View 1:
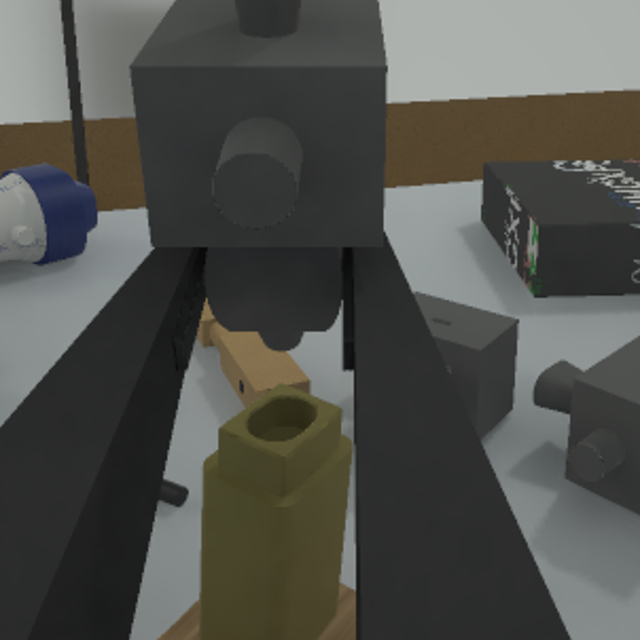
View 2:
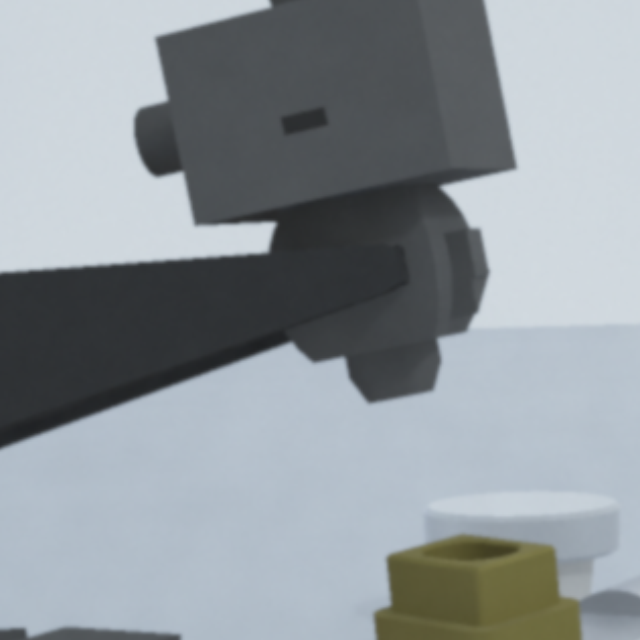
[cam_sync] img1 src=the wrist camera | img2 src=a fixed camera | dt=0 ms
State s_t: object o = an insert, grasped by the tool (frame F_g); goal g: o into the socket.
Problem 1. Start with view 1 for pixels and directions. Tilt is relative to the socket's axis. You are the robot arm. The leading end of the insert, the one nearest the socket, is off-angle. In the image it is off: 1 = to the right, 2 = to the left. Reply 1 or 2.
1
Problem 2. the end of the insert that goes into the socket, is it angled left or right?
right
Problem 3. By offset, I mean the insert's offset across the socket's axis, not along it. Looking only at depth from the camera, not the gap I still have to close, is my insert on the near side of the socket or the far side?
It's on the near side.
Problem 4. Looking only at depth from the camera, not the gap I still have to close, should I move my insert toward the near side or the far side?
Toward the far side.
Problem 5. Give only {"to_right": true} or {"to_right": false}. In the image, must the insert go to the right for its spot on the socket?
{"to_right": true}
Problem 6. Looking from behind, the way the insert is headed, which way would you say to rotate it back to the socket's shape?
Clockwise.
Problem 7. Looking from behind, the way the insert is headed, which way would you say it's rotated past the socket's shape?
Counterclockwise.
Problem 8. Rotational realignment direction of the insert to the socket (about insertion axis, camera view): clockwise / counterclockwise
clockwise
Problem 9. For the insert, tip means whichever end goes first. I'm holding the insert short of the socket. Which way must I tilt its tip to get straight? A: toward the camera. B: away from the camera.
A
